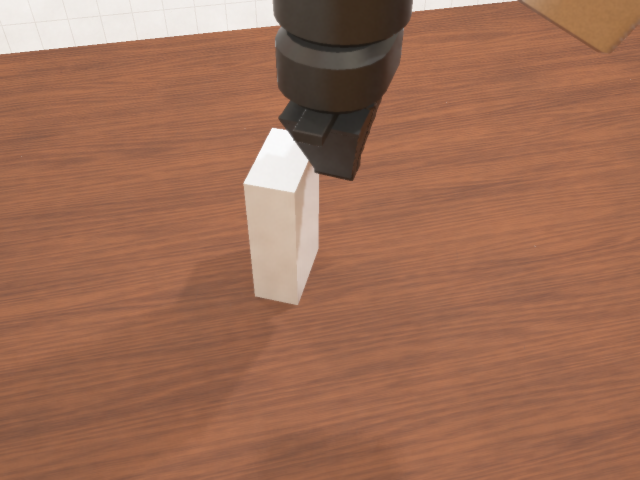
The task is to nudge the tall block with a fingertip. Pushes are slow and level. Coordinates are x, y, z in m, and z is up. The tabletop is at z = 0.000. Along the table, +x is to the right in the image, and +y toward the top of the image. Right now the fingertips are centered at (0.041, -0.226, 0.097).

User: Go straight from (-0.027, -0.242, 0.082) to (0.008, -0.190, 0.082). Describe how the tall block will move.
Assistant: It starts to tip over.
